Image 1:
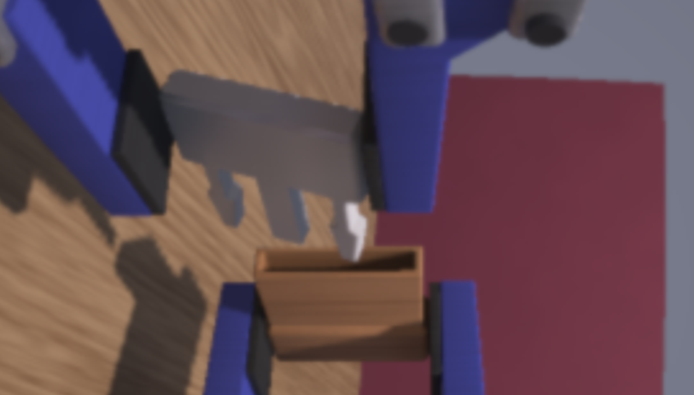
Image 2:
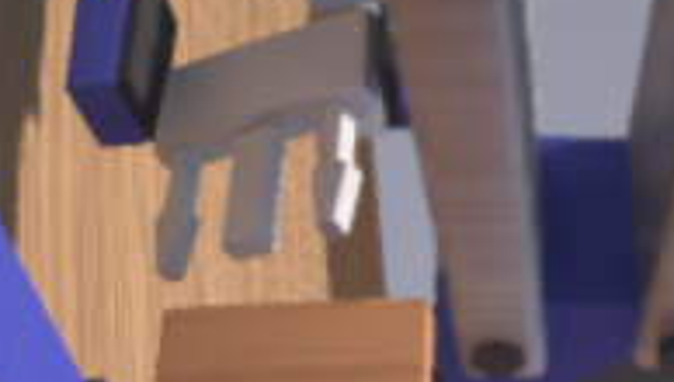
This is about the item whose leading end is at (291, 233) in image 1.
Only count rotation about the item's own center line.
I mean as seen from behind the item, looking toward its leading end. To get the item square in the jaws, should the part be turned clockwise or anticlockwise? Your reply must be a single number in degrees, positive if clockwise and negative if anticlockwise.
-18.4
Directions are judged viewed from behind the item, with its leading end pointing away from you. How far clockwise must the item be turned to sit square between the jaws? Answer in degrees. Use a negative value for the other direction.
-18.4
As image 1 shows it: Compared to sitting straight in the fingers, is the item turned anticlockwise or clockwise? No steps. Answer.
clockwise
